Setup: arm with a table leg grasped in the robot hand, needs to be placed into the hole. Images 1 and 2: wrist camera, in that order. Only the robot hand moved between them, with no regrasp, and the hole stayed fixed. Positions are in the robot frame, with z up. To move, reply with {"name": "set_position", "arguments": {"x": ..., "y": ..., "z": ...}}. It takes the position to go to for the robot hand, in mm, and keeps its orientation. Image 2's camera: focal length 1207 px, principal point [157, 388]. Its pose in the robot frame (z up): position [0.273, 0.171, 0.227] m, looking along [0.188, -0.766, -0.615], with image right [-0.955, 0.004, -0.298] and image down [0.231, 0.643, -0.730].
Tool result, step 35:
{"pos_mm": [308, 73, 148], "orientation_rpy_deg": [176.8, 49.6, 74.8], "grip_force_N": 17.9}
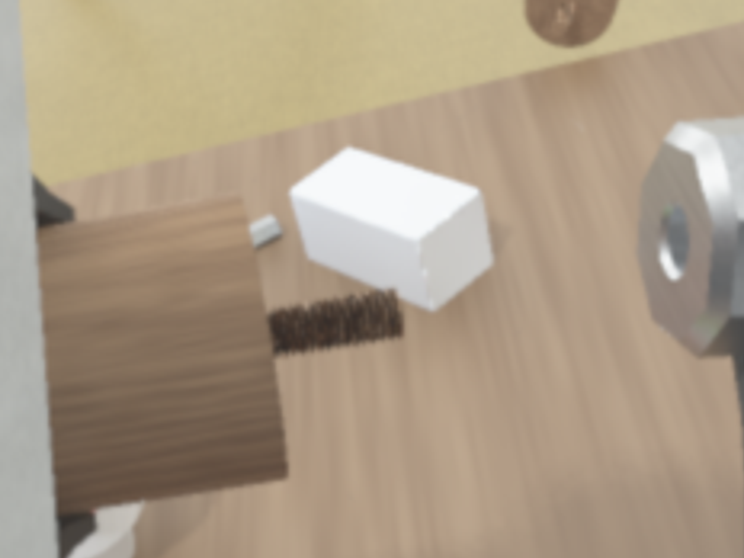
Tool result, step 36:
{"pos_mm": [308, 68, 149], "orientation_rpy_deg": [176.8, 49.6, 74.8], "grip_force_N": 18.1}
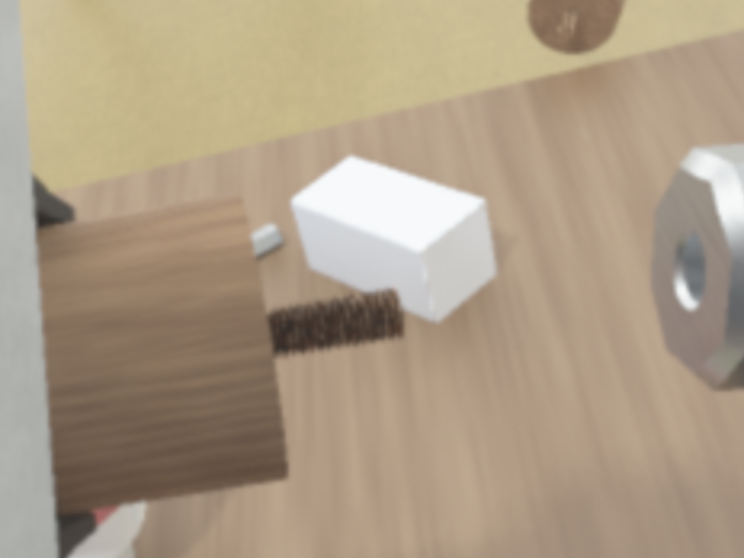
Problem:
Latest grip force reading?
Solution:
18.1 N
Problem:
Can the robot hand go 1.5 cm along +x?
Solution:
{"name": "set_position", "arguments": {"x": 323, "y": 68, "z": 149}}
